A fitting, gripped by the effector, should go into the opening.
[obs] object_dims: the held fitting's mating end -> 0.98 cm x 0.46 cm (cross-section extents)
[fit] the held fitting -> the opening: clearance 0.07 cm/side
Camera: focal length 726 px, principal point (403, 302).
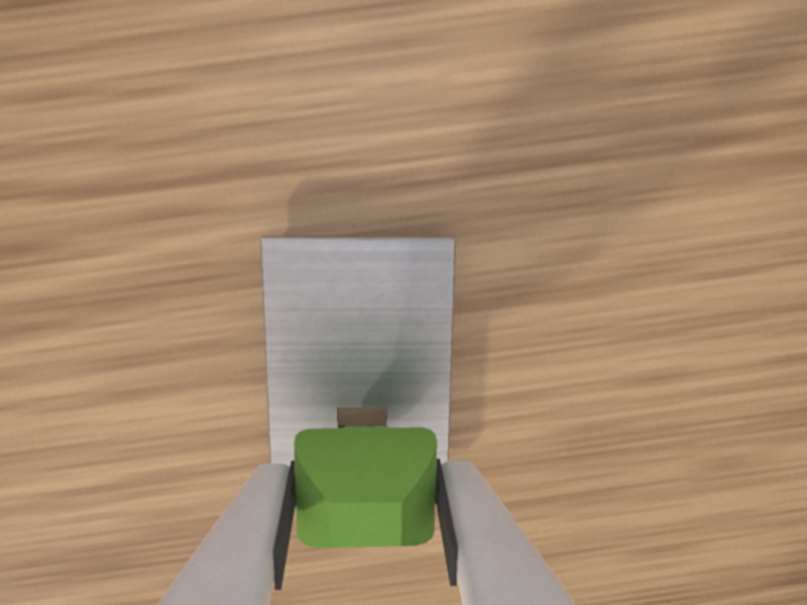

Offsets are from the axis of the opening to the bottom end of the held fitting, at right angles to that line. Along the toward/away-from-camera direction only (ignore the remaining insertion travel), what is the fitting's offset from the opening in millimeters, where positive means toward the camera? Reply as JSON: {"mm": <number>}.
{"mm": -2.2}

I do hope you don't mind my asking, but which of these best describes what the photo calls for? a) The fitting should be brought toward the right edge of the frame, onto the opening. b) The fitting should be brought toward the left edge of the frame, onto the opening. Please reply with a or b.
b

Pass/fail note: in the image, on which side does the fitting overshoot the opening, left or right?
Right
